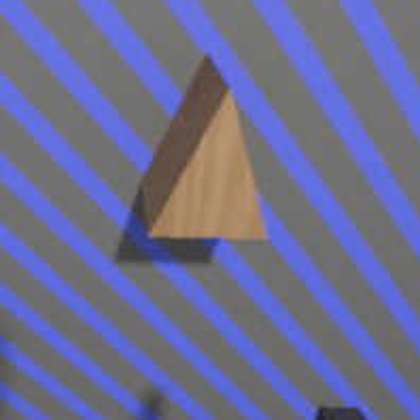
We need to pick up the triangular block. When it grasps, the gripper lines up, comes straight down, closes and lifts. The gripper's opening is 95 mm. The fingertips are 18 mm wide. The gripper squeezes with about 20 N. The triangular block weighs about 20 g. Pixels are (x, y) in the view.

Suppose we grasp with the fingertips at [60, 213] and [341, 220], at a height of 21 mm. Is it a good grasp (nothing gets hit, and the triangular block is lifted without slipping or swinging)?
Yes.
